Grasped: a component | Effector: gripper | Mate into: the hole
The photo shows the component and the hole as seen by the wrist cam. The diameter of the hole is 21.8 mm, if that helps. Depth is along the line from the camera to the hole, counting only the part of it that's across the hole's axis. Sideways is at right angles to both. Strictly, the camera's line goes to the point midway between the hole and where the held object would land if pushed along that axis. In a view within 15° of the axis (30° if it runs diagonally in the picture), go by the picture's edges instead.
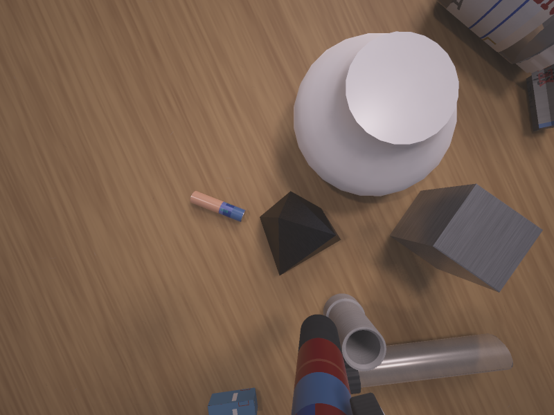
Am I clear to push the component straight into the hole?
No. Swing the component's tail end 7° right and 5° to the far side, pivoting on its tip. Shift the component 20 mm right and 28 mm to the far side. Then push it straight in.
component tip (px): (318, 332)
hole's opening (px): (364, 348)
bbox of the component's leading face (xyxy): [300, 313, 337, 351]
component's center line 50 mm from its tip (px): (322, 411)
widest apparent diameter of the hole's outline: 35 px
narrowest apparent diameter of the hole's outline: 35 px
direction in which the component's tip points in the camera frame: [0.15, 0.03, 0.99]
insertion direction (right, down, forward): [0.00, 0.00, 1.00]
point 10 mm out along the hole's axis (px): (371, 360)
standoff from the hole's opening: 11 mm
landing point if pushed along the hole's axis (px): (315, 322)
